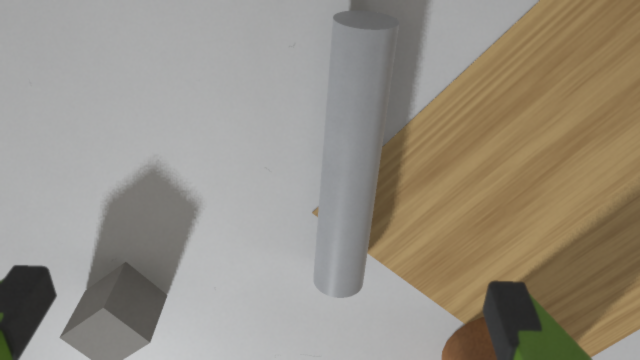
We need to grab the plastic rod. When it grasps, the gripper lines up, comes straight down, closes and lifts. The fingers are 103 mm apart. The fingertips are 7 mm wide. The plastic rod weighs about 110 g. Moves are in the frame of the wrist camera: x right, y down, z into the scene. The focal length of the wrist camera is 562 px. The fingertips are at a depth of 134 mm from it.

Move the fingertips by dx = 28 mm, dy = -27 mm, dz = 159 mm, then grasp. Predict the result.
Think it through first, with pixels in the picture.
Open fingertips: (251, 175) and (449, 181)
Their height above the table: 26 mm
Way in: clear.
The fingers overlap it by 5 mm from their tips.
They meet a corner or a slope.
That's too steep for friction to hold.
Answer: It slips out of the fingers as they lift.

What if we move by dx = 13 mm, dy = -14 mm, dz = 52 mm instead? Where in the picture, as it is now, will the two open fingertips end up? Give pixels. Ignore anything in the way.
(167, 211) and (478, 221)
